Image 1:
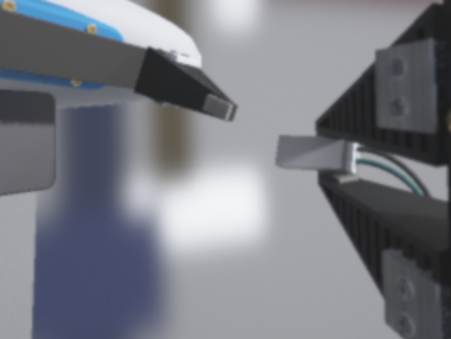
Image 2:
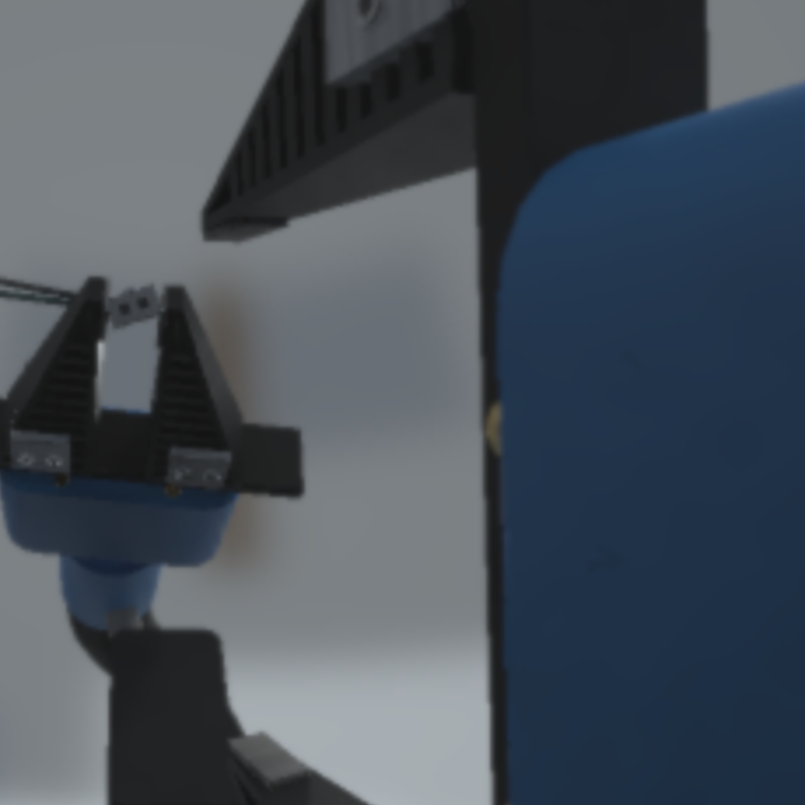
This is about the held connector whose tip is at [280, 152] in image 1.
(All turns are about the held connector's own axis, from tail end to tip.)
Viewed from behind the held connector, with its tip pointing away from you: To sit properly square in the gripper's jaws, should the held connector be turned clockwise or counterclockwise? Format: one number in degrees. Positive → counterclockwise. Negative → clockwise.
+24
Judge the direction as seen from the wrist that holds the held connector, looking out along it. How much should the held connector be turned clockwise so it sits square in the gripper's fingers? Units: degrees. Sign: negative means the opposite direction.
-24
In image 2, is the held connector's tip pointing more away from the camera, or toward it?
toward
